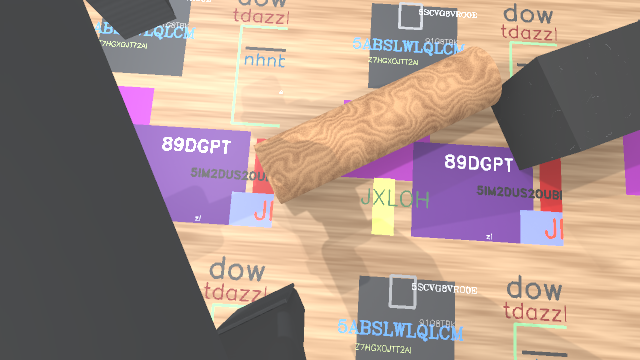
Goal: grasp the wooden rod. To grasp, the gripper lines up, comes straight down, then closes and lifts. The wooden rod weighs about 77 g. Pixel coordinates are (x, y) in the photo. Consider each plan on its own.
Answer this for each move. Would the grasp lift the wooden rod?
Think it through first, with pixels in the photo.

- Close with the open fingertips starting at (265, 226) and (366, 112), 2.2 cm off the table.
Way in: a finger hits the wooden rod at (381, 112).
Answer: No.

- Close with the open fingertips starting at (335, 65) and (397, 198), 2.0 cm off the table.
Way in: clear.
The fingers overlap it by 1.6 cm from their tips.
Width at the pads: 3.4 cm
Once gripped, the pads press on it about 5° from head-on.
Weight: about 77 g
Center of mass: (376, 124), 0.7 cm horizontally from the middle of where it's gripped
The pads can hold that.
Answer: Yes.
